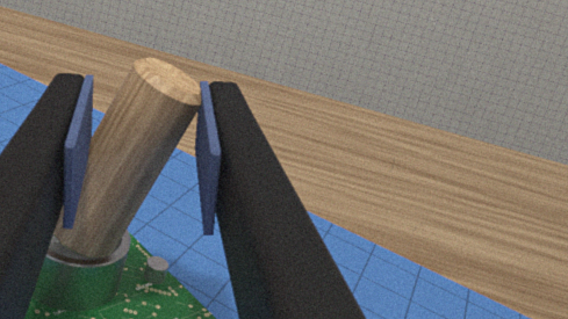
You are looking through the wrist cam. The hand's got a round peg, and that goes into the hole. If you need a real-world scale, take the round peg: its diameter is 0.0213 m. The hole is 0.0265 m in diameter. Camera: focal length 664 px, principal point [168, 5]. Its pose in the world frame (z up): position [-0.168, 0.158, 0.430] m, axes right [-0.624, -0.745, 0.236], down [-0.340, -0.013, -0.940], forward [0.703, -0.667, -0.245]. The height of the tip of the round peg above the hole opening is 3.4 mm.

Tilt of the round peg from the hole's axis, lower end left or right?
left
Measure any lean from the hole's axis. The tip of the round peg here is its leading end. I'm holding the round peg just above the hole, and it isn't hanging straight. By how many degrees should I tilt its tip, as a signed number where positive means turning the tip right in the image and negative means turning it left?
15°
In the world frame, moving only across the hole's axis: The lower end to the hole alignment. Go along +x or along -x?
+x
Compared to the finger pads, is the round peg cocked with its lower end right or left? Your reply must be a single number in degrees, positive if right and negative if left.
-25
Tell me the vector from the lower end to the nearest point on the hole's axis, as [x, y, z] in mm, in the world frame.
[6.0, -4.3, 0.0]
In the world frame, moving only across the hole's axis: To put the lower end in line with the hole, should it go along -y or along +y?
-y
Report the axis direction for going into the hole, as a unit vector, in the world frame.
[0.00, 0.00, -1.00]
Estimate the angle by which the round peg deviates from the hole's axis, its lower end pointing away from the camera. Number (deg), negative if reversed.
-1
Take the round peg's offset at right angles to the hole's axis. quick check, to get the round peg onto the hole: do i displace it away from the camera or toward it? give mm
away from the camera, 7.3 mm
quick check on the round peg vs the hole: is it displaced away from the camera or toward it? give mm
toward the camera, 7.3 mm
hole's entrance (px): [78, 230]
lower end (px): [79, 235]
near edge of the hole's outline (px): [71, 258]
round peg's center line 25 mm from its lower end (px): [120, 164]
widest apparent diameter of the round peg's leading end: 61 px
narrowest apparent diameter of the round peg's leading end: 34 px
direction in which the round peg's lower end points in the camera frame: [-0.48, 0.85, 0.20]
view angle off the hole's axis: 56°
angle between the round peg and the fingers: 92°
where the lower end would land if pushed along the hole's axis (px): [76, 245]
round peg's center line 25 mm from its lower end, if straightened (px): [97, 157]
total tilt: 15°
